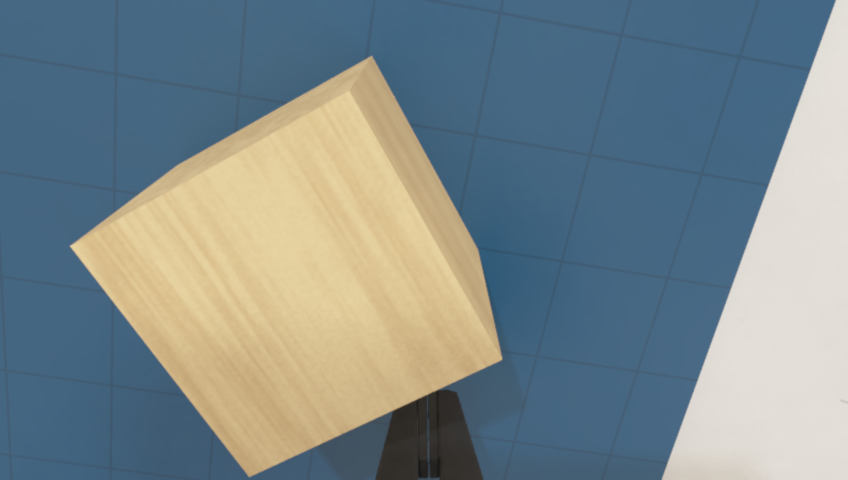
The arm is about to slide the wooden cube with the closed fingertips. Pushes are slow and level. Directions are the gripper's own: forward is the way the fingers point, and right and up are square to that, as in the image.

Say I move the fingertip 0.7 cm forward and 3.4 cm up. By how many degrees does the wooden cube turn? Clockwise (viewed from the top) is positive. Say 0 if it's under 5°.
-14

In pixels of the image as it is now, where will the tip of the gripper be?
(424, 257)

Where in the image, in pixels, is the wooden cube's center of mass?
(315, 248)

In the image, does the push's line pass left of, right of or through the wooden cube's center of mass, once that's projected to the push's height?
Right of it
